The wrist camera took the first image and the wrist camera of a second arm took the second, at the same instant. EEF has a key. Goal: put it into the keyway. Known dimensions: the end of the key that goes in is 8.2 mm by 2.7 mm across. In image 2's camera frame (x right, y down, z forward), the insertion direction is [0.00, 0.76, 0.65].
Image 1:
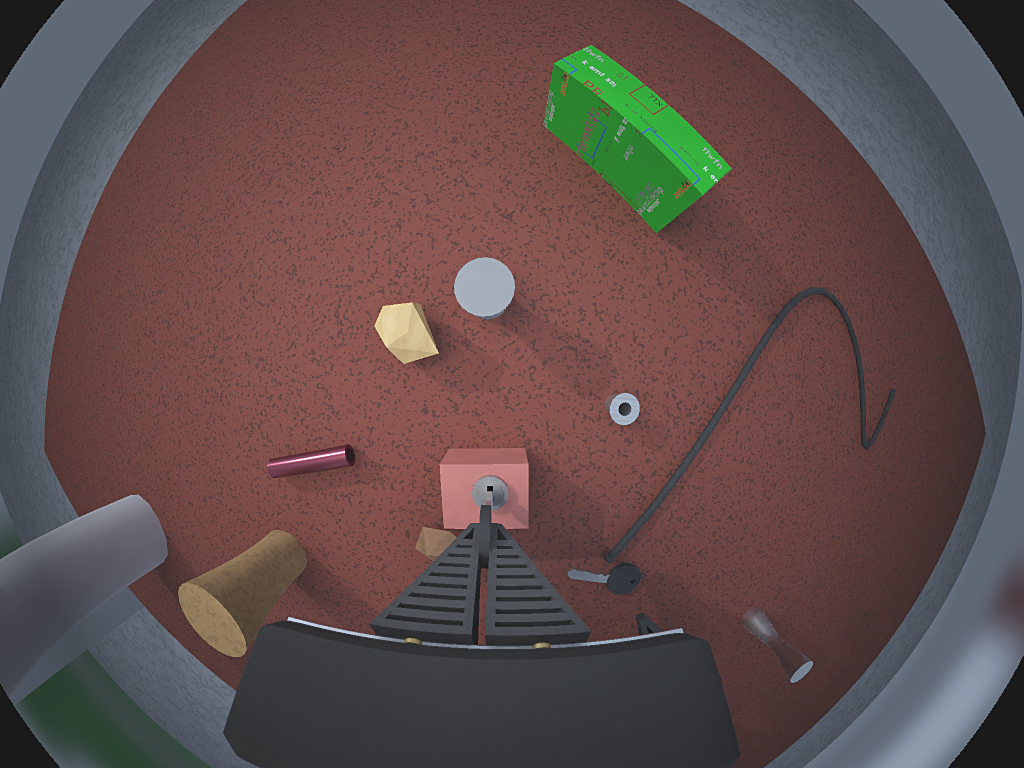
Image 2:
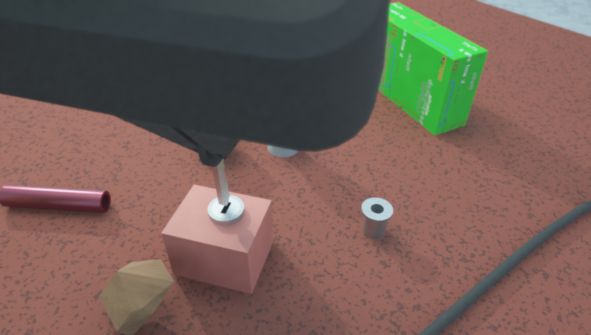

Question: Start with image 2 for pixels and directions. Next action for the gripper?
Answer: It's lined up and straight, so guide it straight in.
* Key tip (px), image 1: [489, 496]
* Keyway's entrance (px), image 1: [490, 494]
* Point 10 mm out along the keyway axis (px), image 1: [489, 501]
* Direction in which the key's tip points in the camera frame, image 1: [0.00, -0.09, 1.00]
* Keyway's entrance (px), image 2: [225, 207]
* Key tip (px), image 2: [225, 203]
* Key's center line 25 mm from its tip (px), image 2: [219, 165]
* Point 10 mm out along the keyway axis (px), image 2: [223, 193]
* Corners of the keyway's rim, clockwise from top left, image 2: [226, 201], [231, 202], [225, 214], [219, 213]
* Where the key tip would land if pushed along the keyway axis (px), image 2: [225, 207]
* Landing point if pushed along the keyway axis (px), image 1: [490, 494]
